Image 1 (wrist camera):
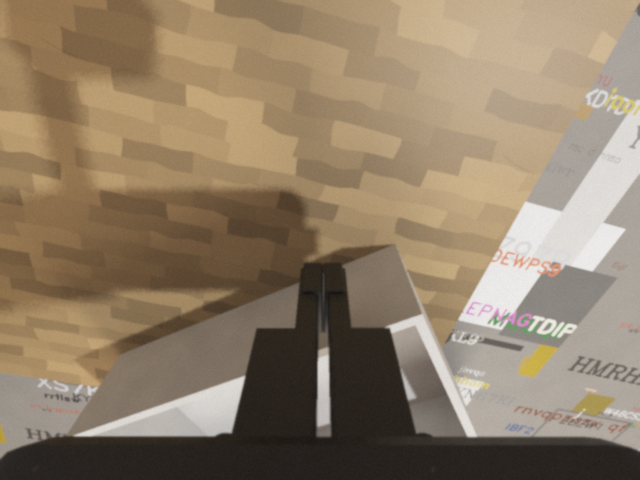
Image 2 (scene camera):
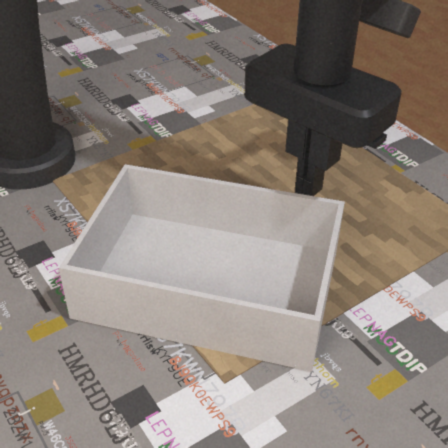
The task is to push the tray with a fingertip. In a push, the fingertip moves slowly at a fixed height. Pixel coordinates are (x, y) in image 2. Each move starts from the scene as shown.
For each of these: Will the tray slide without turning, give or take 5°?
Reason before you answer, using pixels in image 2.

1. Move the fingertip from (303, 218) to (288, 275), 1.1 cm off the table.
Center of mass: (210, 266)
Looking along the push, its line passes 5.9 cm left of the center of mass.
Pushing on the left turns it clockwise.
Answer: No

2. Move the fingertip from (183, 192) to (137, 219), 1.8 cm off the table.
Center of mass: (210, 266)
Looking along the push, its line passes 8.2 cm right of the center of mass.
Pushing on the right turns it counterclockwise.
Answer: No

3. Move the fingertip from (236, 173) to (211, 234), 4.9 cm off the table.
Center of mass: (210, 266)
The line of the push goes through the center of mass.
That leaves almost no lever to turn it.
Answer: Yes

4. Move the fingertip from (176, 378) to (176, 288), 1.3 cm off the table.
Center of mass: (210, 266)
Looking along the push, its line passes 2.6 cm left of the center of mass.
Pushing on the left turns it clockwise.
Answer: No

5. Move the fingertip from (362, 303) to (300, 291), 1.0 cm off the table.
Center of mass: (210, 266)
The line of the push goes through the center of mass.
That leaves almost no lever to turn it.
Answer: Yes
